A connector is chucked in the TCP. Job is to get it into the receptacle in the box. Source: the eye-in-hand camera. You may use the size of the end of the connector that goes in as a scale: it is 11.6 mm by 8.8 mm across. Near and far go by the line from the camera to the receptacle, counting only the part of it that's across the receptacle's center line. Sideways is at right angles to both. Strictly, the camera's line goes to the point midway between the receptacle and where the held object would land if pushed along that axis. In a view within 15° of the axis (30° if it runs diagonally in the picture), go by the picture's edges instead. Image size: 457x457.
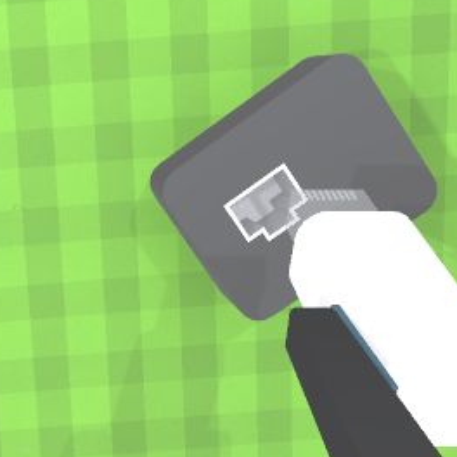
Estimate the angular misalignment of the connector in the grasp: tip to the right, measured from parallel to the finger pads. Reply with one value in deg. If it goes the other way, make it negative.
0
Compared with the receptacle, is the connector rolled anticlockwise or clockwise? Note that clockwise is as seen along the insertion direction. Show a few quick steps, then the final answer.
Across its tip, its midline runs from x=288, y=207 to x=359, y=207
Matched to the receptacle, that would run from x=291, y=226 to x=356, y=188
So it's rolled about 36° clockwise
So: Clockwise
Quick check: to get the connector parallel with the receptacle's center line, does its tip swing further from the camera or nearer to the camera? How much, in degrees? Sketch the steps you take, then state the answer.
Tip at x=323, y=207
50 mm back along its center line: x=430, y=388
If it were straight, that would be at x=453, y=259
The difference has a component of 52.1 px further from the camera
At about 8.0 px/mm, that's 52.1 / 8.0 = 6.5 mm
Its rear end leans asin(6.5 / 50) = 7° that way, so its tip points nearer to the camera
So: 7° further
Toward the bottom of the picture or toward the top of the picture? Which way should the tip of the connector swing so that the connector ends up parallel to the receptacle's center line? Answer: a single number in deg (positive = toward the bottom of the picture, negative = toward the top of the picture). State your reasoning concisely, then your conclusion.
Tip at x=323, y=207
50 mm back along its center line: x=430, y=388
If it were straight, that would be at x=453, y=259
The difference has a component of 129.3 px toward the bottom of the picture
At about 8.54 px/mm, that's 129.3 / 8.54 = 15.1 mm
Its rear end leans asin(15.1 / 50) = 18° that way, so its tip points toward the top of the picture
So: 18
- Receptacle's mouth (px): x=266, y=203
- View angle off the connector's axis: 31°
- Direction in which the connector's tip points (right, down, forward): [-0.01, -0.56, 0.83]
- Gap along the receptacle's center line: 32.0 mm
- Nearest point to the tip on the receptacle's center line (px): x=314, y=225
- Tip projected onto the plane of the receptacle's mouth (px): x=273, y=187
